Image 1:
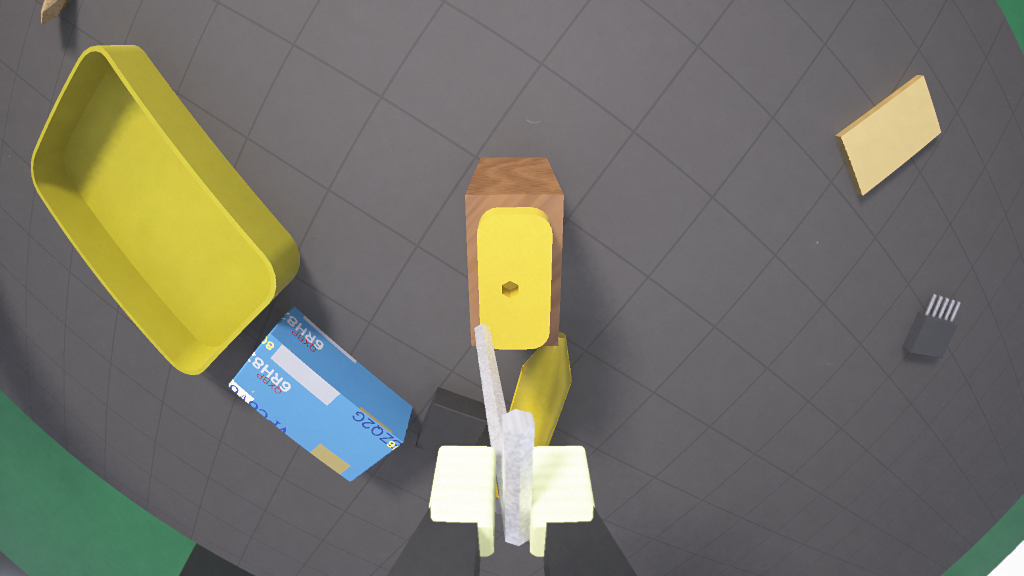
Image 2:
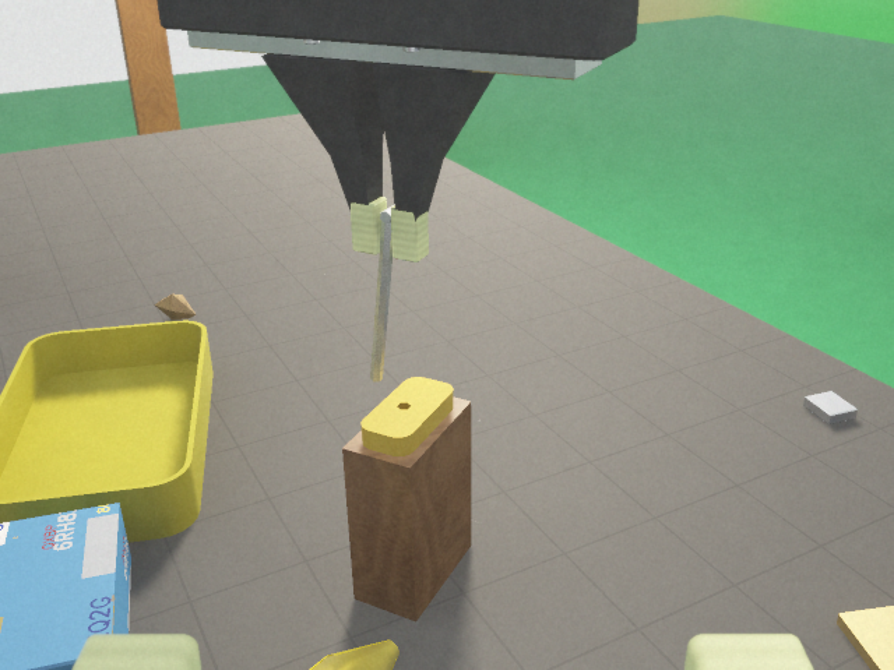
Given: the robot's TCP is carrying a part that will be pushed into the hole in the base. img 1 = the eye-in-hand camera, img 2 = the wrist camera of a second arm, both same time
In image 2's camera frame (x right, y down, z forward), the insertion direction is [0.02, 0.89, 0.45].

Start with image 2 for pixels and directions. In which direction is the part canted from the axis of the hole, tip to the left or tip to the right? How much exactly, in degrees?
6° left

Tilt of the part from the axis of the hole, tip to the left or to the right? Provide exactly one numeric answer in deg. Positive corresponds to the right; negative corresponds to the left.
-6

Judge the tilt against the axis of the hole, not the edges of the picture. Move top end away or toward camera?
away

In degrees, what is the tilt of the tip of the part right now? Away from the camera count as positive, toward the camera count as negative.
+4°

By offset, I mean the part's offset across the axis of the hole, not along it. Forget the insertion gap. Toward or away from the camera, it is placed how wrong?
Too much toward the camera

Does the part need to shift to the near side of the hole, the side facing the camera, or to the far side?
far
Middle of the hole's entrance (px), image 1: [510, 289]
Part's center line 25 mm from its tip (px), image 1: [491, 384]
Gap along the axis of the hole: 12.9 mm
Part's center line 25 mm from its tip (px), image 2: [380, 319]
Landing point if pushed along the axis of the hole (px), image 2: [378, 409]
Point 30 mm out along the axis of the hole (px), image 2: [400, 334]
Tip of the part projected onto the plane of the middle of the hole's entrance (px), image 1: [484, 309]
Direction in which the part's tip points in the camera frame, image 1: [-0.14, -0.41, 0.90]
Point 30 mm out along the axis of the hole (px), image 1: [509, 342]
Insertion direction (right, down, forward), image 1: [0.00, -0.41, 0.91]
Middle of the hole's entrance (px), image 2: [403, 406]
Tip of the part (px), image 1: [482, 330]
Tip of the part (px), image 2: [376, 379]

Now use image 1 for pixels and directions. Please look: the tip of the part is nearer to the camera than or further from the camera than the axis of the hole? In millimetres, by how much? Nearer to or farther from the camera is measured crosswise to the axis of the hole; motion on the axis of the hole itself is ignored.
6.8 mm further

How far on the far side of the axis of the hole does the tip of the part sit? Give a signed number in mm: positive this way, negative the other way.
+6.8
